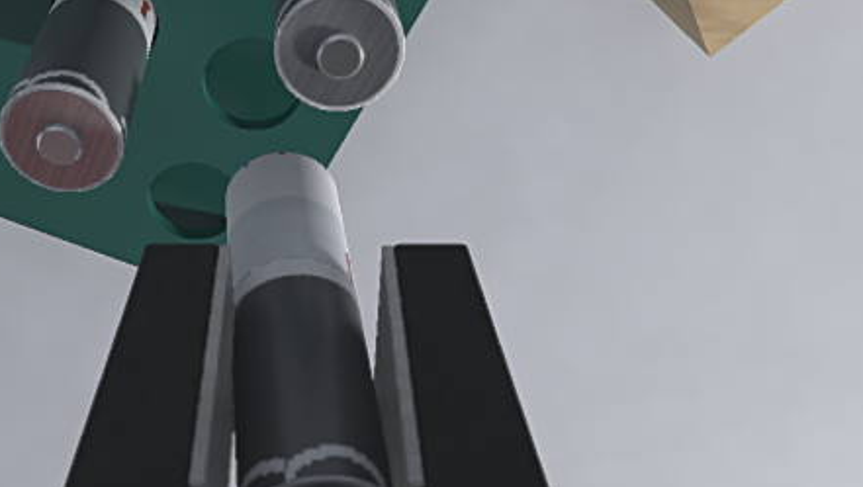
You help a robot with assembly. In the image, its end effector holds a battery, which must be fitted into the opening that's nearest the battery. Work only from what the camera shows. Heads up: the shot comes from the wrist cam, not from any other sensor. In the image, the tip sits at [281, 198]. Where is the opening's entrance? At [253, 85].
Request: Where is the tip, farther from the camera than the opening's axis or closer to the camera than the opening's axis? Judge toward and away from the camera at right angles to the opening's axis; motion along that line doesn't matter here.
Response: Farther
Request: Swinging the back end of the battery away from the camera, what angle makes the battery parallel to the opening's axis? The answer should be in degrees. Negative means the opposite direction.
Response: -2
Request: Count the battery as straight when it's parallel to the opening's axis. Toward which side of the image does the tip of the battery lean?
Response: Left
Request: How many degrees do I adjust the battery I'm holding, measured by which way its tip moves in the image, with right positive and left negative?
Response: 4°
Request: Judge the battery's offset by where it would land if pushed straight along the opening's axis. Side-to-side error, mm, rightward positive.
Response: 4 mm
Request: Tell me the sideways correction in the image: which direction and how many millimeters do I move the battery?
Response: Left, 4 mm
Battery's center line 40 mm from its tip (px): [309, 440]
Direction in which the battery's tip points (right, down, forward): [-0.09, -0.67, 0.74]
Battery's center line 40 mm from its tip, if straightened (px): [284, 430]
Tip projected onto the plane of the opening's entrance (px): [280, 90]
